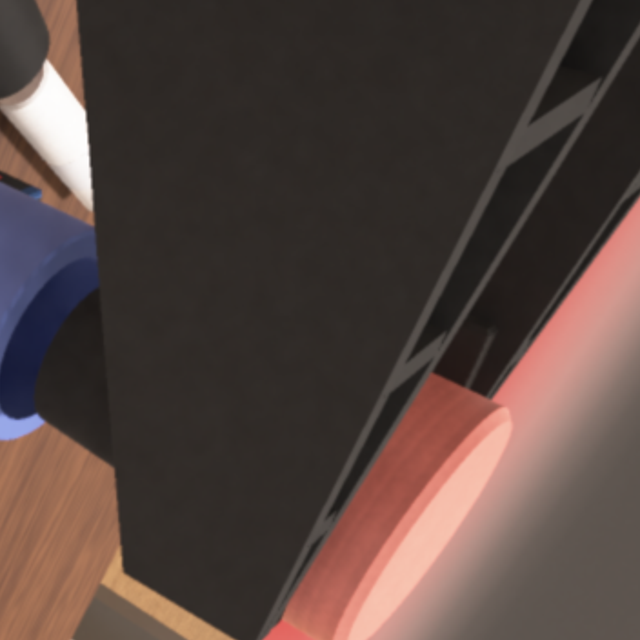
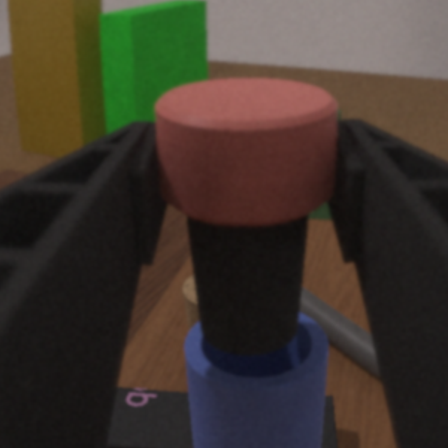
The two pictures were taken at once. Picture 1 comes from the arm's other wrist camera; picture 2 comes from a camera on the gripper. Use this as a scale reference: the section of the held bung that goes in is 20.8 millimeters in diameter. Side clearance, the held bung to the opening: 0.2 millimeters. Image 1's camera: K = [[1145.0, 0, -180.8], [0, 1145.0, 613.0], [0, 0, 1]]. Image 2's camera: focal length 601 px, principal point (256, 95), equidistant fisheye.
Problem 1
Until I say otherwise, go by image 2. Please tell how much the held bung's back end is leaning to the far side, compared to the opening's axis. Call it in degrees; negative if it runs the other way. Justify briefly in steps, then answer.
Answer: If it were straight, the held bung would be seen about 54° from end-on
It's seen about 54° from end-on
Its back end leans 54 - 54 = 0°
Answer: 0
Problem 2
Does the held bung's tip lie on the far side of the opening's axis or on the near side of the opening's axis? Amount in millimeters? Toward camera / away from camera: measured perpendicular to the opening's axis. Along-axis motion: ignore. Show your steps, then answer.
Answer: Image 2: tip at (249, 325), opening at (256, 342)
Image 1: tip at (83, 353), opening at (54, 341)
Let g be the gap along the axis, d the offset away from image 2's camera, and s the offset to the right in image 2
s ≈ -1.3 mm
In image 2 it looks 3.1 mm out along the axis: 0.79 g + 0.61 d = 3.1
In image 1 it looks -0.3 mm across the axis (down is positive): 0.81 d + 0.59 s = -0.3
Solving: g = 3.5 mm, d = 0.6 mm
Answer: 0.6 mm to the far side
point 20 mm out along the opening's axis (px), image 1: (193, 416)
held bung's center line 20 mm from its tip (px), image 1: (225, 430)
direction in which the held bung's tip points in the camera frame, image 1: [-0.69, -0.54, 0.48]
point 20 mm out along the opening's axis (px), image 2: (255, 251)
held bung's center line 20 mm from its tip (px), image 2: (247, 232)
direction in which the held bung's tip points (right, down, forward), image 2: [0.01, 0.97, 0.25]
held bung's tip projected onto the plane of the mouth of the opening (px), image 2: (249, 340)
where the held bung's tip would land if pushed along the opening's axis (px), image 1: (60, 341)
